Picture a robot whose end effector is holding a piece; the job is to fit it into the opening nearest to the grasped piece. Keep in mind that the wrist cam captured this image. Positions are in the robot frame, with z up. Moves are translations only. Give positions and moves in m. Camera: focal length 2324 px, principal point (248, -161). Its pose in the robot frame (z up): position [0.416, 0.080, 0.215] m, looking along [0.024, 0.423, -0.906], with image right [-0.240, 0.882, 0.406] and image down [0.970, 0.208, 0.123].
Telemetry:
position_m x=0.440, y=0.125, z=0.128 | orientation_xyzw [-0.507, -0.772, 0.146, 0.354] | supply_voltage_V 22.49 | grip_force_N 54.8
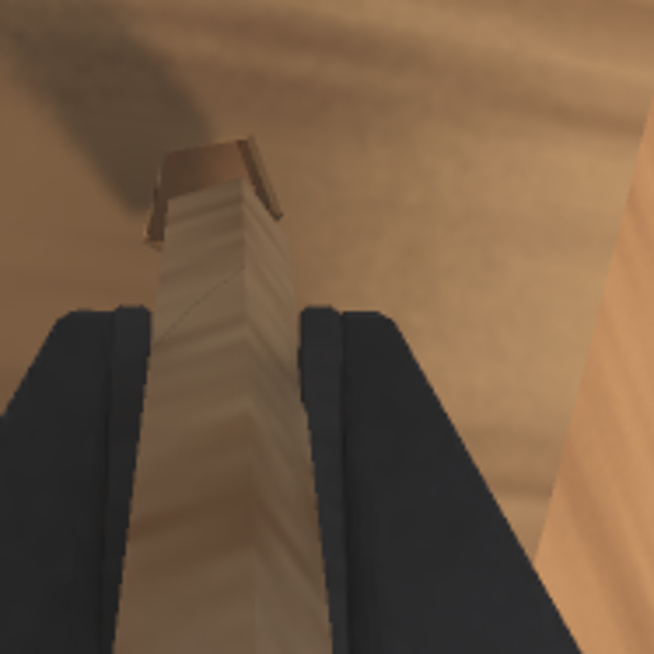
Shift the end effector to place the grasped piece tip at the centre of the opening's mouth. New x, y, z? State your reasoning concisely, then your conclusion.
Now at x=0.440, y=0.125, z=0.128
Move by x=-0.001, y=0.001, z=-0.004
x: 0.440 - 0.001 = 0.439
y: 0.125 + 0.001 = 0.126
z: 0.128 - 0.004 = 0.124
Answer: x=0.439, y=0.126, z=0.124
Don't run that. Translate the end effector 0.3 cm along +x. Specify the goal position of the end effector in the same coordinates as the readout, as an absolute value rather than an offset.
x=0.443, y=0.125, z=0.128
